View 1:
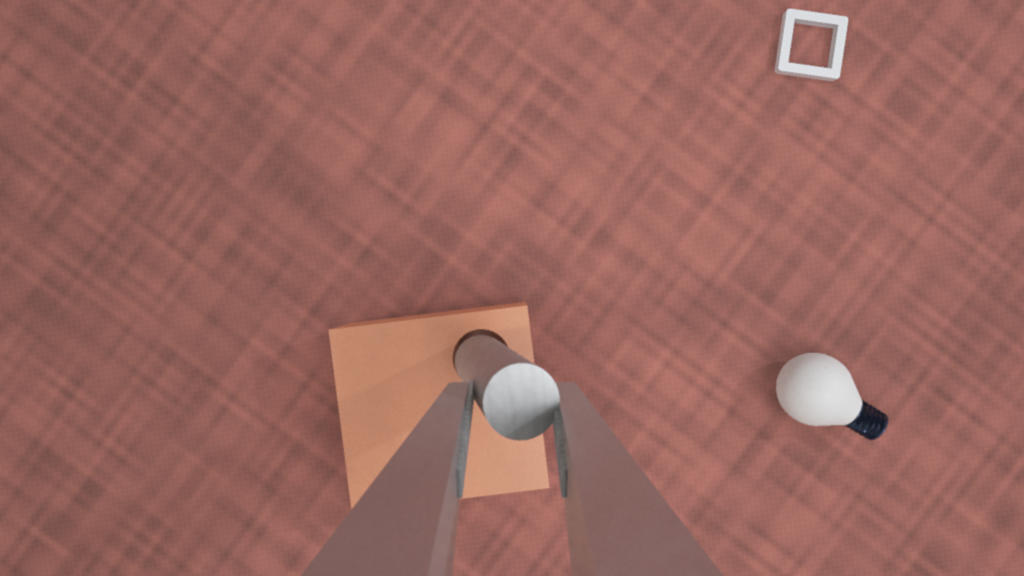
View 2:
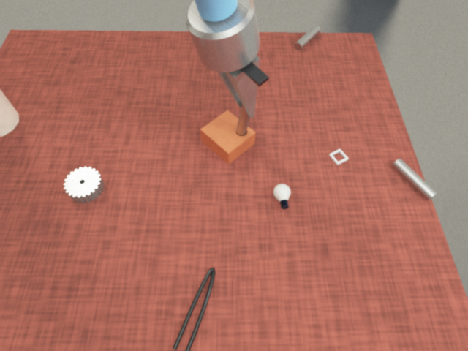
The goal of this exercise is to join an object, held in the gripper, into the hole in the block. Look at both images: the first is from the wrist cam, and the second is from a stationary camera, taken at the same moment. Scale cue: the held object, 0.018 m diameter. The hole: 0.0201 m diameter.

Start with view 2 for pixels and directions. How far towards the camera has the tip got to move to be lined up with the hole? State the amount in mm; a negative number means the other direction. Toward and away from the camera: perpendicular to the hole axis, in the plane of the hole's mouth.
-0.5

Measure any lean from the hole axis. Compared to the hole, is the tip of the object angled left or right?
Left.

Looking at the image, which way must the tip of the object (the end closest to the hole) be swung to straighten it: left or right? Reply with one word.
right

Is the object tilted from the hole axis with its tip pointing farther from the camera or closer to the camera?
Farther
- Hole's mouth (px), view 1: (481, 357)
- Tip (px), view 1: (481, 361)
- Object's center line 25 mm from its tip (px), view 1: (490, 371)
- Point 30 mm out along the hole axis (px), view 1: (477, 369)
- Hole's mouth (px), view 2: (241, 131)
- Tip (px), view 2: (241, 130)
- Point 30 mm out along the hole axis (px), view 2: (242, 119)
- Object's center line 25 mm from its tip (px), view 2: (243, 122)
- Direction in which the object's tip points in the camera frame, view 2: [-0.12, 0.41, 0.90]
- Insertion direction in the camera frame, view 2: [-0.02, 0.53, 0.85]

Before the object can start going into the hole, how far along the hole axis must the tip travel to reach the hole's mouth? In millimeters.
Unclear from this far: about 0 to 29 mm. A closer look would settle it.
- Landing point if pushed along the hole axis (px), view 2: (241, 131)
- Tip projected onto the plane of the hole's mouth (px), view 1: (481, 360)

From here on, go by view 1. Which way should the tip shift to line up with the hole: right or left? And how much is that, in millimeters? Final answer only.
0.0 mm
